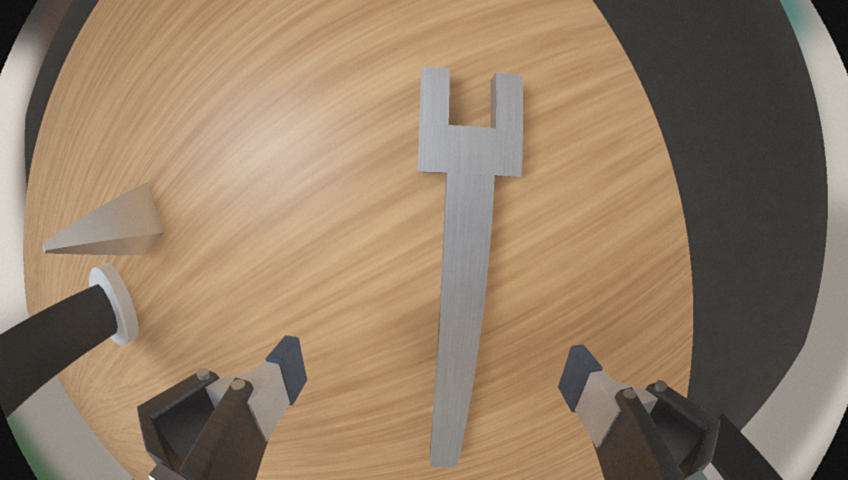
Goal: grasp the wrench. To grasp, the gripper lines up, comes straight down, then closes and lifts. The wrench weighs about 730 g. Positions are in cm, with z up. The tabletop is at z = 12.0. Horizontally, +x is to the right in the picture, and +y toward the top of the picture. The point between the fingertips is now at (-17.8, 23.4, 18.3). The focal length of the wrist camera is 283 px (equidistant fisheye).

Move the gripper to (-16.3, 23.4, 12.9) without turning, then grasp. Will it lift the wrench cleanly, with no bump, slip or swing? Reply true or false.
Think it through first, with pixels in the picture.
Open fingertips: (367, 306) and (549, 309)
Their height above the table: 0.9 cm
Way in: clear.
The fingers overlap it by 0.4 cm from their tips.
Width at the pads: 2.2 cm
Once gripped, the pads press on it head-on.
Weight: about 730 g
Center of mass: (460, 307), 0.1 cm horizontally from the middle of where it's gripped
The pads can hold that.
Answer: true

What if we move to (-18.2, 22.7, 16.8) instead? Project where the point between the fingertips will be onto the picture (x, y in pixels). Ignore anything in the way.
(425, 363)

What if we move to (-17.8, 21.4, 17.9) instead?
(434, 403)

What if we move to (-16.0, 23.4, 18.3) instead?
(483, 371)

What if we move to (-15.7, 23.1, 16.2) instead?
(481, 348)
